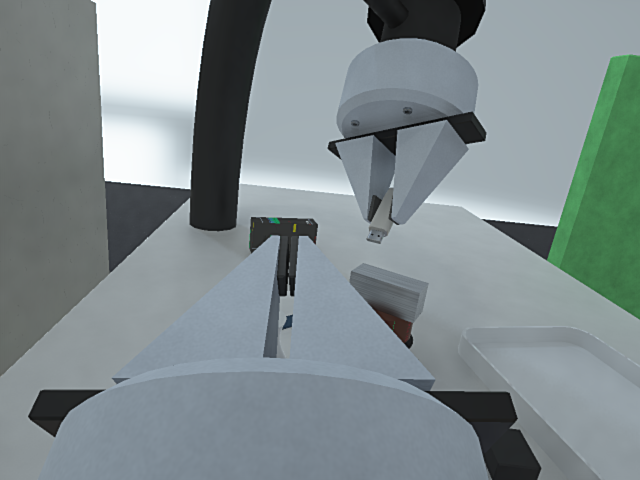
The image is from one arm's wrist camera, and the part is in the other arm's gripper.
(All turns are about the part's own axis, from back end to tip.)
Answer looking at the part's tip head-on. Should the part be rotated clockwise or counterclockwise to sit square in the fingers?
Counterclockwise
